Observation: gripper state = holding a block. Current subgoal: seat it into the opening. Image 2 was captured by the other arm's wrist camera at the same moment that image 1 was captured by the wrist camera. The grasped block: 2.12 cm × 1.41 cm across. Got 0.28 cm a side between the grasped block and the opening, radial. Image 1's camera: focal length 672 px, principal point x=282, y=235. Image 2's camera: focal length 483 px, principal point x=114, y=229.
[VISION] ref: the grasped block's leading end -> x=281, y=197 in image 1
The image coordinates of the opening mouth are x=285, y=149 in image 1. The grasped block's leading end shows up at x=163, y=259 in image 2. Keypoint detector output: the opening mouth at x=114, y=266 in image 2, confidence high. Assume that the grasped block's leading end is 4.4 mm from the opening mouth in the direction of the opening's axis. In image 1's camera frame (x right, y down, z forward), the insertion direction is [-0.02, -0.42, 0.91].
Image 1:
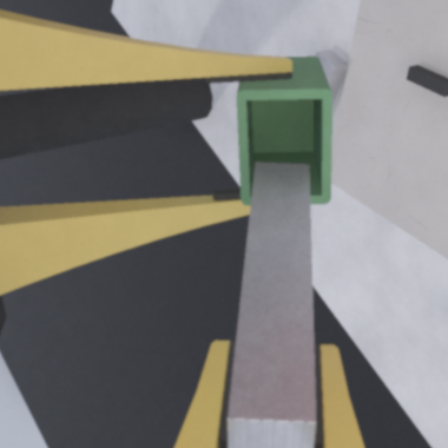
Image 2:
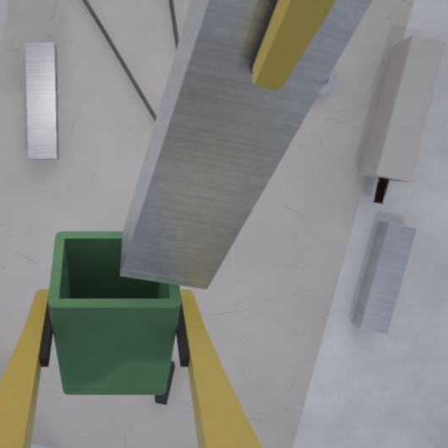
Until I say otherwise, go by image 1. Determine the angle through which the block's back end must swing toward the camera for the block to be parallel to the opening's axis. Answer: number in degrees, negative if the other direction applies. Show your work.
If it were straight, the block would be seen about 22° from end-on
It's seen about 32° from end-on
Its back end leans 32 - 22 = 10° away from the camera, so its leading end points toward the camera
Answer: 10
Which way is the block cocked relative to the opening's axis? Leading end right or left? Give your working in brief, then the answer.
Leading end at x=281, y=197
50 mm back along its center line: x=275, y=325
If it were straight, that would be at x=284, y=289
The difference has a component of 11.0 px left
At about 4.89 px/mm, that's 11.0 / 4.89 = 2.2 mm
Its back end leans asin(2.2 / 50) = 3° that way, so its leading end points right
Answer: right
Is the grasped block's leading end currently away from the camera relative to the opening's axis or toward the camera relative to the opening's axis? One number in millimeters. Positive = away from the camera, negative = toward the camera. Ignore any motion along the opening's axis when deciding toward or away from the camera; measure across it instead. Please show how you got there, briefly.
Image 1: leading end at x=281, y=197, opening at x=285, y=149
Image 2: leading end at x=163, y=259, opening at x=114, y=266
Let g be the gap along the axis, d the offset away from image 1's camera, and s the offset to the right in image 1
s ≈ -1.8 mm
In image 1 it looks 12.8 mm out along the axis: 0.3 g + 0.95 d + 0.02 s = 12.8
In image 2 it looks 1.7 mm out along the axis: 0.63 g + 0.03 d + 0.77 s = 1.7
Solving: g = 4.3 mm, d = 12.1 mm
Answer: 12.1
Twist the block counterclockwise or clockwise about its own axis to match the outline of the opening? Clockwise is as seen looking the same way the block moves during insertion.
counterclockwise
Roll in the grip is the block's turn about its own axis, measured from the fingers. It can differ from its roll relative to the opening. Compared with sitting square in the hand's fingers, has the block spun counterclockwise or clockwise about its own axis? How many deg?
0°
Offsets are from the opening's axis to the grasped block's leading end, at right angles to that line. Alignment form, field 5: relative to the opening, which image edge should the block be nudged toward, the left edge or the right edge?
Right edge
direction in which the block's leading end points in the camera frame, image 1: [0.02, -0.58, 0.82]
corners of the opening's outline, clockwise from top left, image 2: x=64, y=238, x=164, y=238, x=170, y=298, x=58, y=298
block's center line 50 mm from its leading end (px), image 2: x=237, y=82
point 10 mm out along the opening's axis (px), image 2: x=114, y=240
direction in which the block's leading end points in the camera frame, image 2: [-0.18, 0.65, 0.74]
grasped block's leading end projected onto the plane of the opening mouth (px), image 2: x=162, y=271
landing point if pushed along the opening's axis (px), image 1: x=280, y=191
